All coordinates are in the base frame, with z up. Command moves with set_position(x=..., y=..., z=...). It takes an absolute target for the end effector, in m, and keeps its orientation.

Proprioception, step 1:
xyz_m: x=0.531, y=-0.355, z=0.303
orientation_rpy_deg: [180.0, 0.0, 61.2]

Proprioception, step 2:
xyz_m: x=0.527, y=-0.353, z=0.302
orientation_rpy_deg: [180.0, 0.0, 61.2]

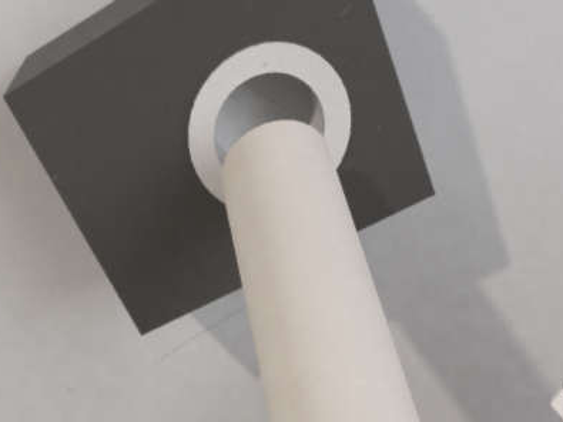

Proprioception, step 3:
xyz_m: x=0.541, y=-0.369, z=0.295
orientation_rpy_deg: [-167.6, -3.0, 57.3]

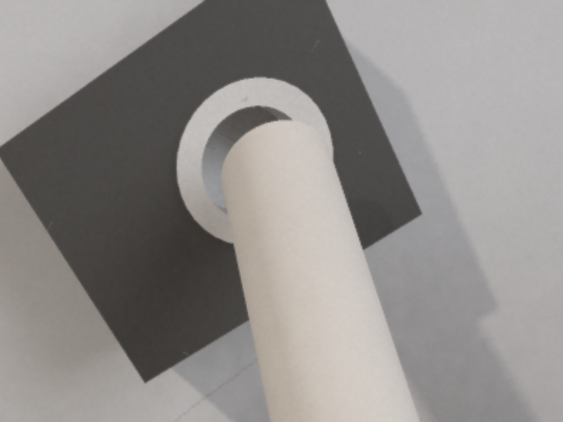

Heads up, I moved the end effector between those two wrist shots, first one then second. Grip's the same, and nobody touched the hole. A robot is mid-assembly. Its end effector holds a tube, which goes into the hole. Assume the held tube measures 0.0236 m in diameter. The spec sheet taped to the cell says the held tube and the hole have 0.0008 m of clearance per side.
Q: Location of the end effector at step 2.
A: x=0.527, y=-0.353, z=0.302

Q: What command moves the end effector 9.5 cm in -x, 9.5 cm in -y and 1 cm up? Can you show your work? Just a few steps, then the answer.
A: Now at x=0.541, y=-0.369, z=0.295
Move by x=-0.095, y=-0.095, z=0.010
x: 0.541 - 0.095 = 0.446
y: -0.369 - 0.095 = -0.464
z: 0.295 + 0.010 = 0.305
Answer: set_position(x=0.446, y=-0.464, z=0.305)
